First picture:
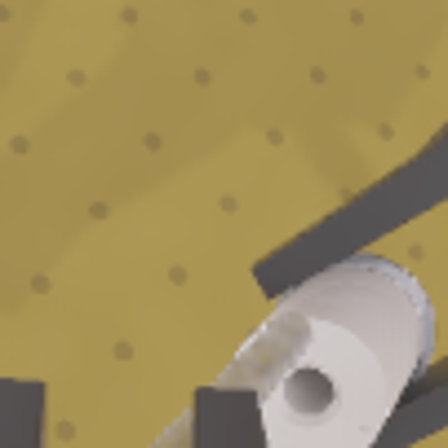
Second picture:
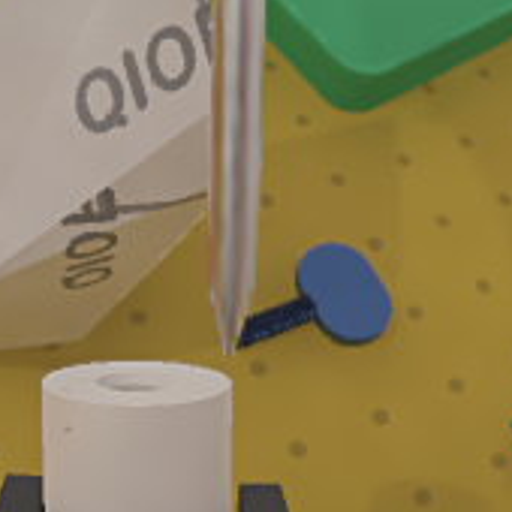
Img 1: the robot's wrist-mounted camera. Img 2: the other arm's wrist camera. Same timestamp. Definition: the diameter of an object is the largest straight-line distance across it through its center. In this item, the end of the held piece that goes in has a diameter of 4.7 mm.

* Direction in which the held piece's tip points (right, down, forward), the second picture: [-0.03, 1.00, -0.01]
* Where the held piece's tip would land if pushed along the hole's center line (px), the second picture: (228, 396)
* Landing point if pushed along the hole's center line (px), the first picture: (311, 309)
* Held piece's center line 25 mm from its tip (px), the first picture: (251, 379)
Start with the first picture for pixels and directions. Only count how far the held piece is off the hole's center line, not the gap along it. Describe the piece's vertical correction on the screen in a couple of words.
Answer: Move it down
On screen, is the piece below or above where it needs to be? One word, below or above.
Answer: above
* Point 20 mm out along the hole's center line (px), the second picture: (137, 179)
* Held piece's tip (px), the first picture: (303, 318)
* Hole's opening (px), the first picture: (306, 394)
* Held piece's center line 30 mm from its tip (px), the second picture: (238, 28)
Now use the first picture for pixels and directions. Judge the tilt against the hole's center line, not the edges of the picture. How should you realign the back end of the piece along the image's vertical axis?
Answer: Tilt it down
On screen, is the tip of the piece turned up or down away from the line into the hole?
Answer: down
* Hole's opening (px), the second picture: (136, 381)
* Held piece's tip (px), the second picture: (229, 355)
